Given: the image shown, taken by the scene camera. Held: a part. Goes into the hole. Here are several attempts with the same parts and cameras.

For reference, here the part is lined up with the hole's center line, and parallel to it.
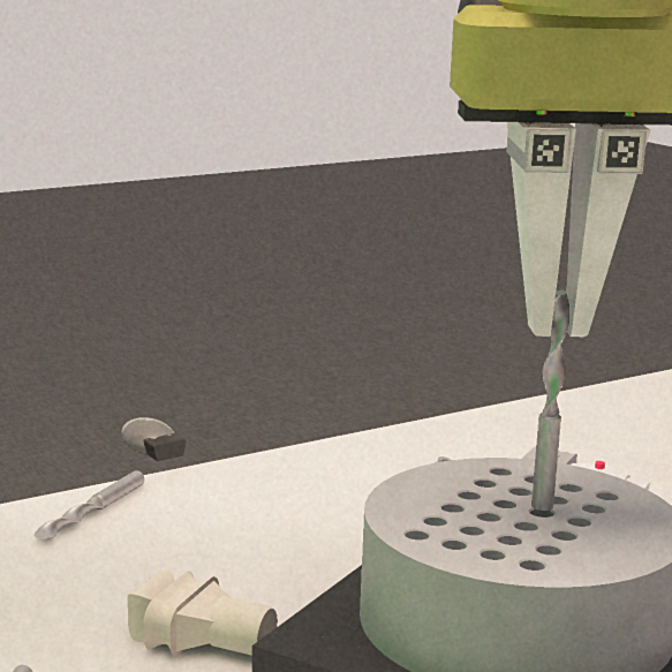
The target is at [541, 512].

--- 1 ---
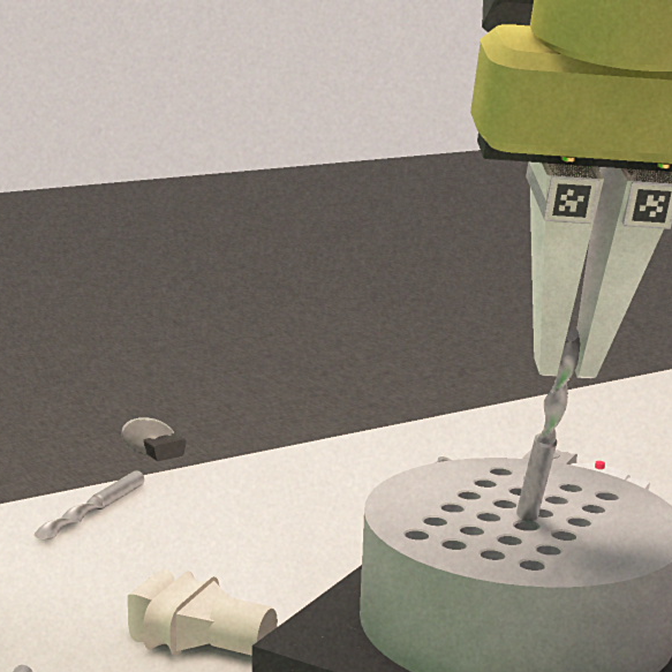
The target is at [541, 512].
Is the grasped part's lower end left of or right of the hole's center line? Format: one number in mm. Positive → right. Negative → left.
-6.2
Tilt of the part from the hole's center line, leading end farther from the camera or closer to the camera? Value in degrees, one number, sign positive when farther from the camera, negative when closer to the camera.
19
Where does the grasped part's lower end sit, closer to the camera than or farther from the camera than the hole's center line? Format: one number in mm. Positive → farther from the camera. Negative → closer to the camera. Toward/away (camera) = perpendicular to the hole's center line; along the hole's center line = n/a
-8.2
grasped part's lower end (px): [526, 515]

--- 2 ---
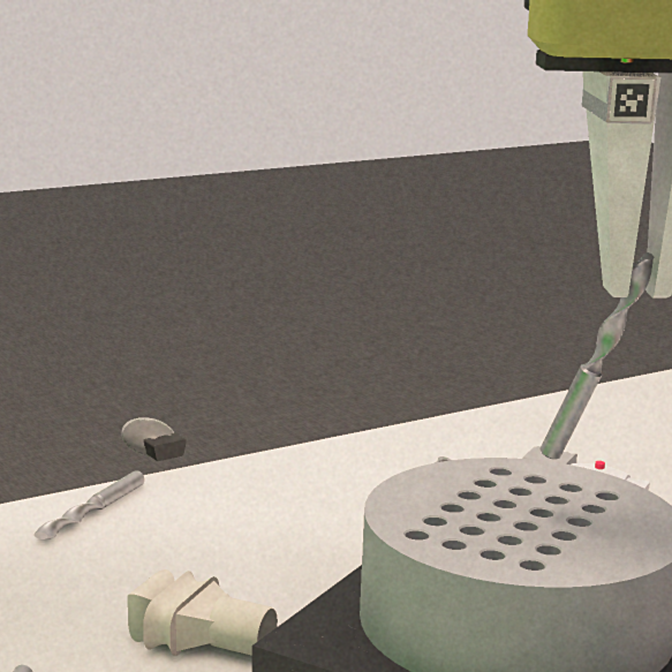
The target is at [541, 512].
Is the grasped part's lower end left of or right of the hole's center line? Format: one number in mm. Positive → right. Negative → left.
1.1
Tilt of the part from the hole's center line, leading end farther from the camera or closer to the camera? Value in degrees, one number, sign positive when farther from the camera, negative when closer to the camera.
6
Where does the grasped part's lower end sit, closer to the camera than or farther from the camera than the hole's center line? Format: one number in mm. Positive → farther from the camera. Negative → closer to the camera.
-4.3
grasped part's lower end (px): [549, 454]

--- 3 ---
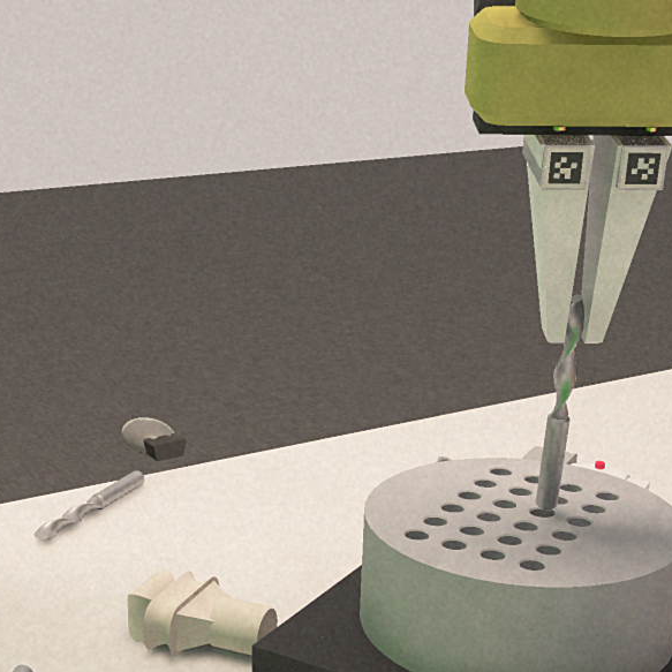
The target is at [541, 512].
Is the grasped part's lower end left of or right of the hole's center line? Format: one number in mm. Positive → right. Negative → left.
1.6
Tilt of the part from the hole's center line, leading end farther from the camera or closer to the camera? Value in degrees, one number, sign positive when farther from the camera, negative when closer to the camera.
6
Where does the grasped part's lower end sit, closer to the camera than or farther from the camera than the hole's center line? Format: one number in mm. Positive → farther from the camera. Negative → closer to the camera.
0.4
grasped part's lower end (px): [546, 505]
